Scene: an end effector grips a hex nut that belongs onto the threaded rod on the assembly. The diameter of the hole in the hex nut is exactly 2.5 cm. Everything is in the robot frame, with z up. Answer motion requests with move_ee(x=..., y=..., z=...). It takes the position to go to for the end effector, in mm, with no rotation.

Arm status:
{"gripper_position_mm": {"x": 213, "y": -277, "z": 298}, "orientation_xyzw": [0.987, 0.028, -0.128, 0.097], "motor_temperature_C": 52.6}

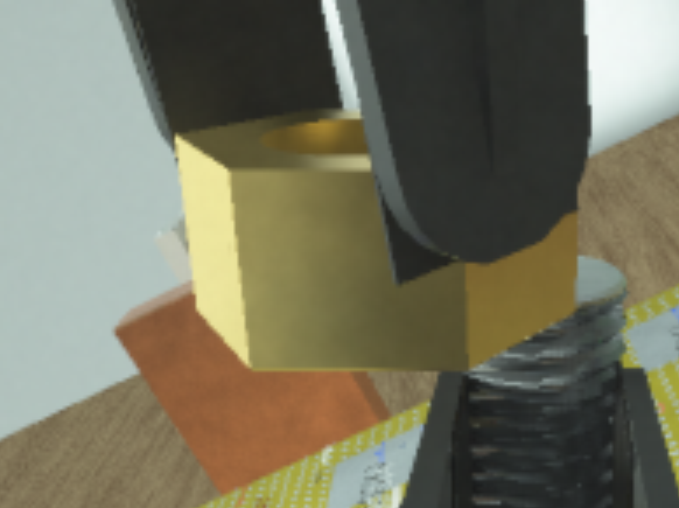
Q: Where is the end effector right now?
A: {"x": 213, "y": -277, "z": 298}
